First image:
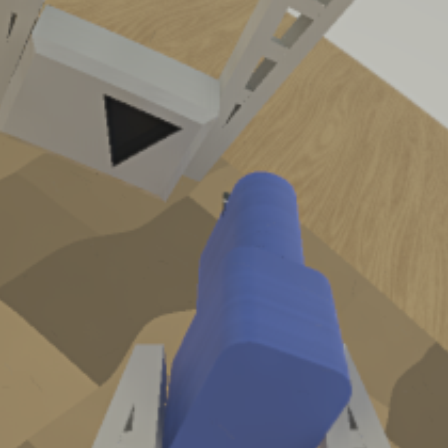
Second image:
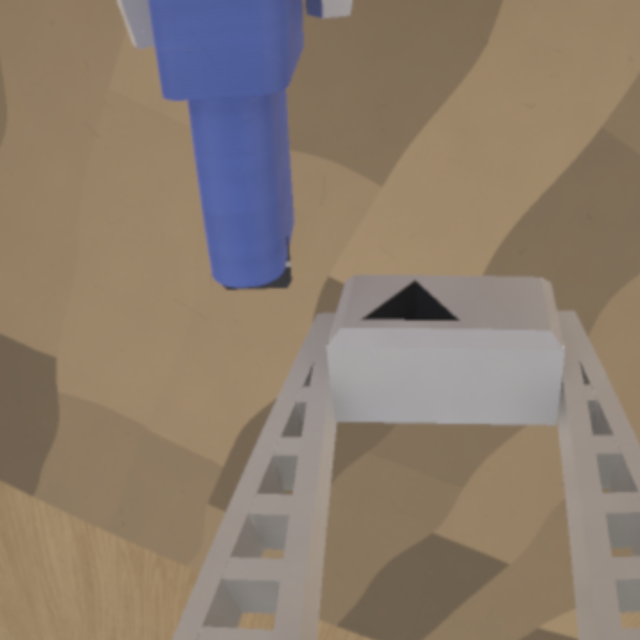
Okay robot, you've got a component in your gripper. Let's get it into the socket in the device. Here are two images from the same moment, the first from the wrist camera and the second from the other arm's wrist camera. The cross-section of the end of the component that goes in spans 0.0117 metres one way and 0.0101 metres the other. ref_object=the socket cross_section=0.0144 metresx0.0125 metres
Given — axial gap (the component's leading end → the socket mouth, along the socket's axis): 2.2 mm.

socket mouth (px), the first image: (132, 130)
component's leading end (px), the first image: (246, 214)
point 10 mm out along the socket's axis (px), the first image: (127, 159)
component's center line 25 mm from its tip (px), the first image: (247, 290)
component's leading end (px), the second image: (259, 279)
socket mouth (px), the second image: (411, 305)
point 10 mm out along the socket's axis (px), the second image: (410, 246)
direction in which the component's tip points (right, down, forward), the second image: [-0.03, 0.72, 0.69]
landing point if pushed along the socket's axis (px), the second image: (261, 291)
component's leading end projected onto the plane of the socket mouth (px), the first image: (246, 207)

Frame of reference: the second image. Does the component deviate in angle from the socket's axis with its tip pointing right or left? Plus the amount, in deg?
2.1° left

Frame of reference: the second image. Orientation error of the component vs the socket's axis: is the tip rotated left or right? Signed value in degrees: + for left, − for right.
2.1

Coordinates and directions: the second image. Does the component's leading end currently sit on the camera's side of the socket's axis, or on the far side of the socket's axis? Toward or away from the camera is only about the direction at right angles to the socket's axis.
far side

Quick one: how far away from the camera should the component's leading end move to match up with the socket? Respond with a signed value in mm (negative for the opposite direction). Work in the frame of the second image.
-10

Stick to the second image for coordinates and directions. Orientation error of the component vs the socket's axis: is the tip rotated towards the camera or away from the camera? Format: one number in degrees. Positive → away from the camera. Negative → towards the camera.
5.6

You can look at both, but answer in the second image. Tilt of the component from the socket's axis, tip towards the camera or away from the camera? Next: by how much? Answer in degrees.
5.6° away

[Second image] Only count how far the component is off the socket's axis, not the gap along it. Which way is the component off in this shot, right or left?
It's off to the left.
